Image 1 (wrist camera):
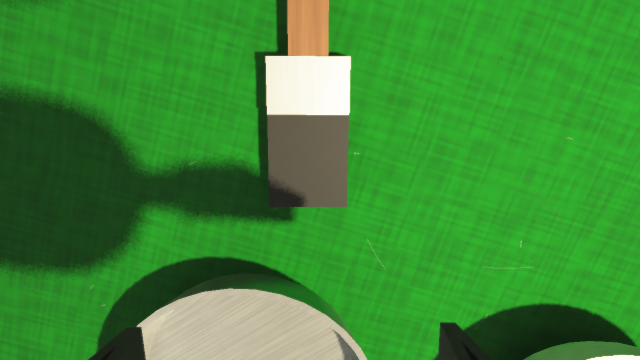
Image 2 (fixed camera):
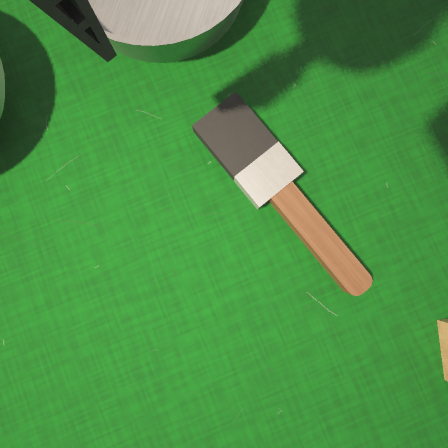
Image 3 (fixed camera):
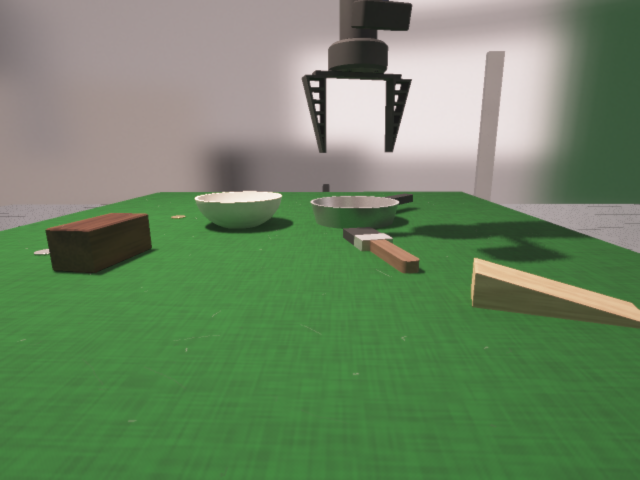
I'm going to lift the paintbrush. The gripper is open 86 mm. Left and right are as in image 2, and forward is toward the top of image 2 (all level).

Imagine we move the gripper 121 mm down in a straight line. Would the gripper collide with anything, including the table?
Yes
